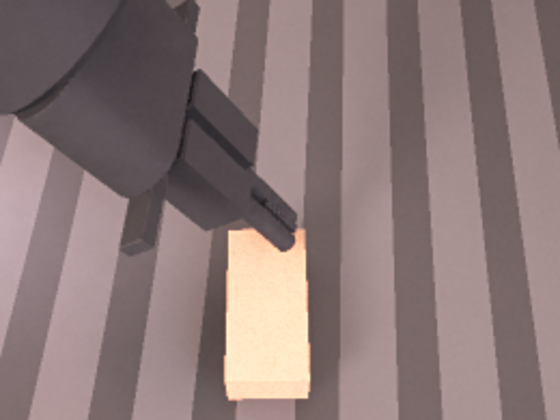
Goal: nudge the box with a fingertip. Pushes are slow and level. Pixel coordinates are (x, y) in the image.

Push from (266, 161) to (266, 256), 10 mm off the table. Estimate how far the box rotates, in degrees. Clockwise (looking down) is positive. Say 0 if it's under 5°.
0
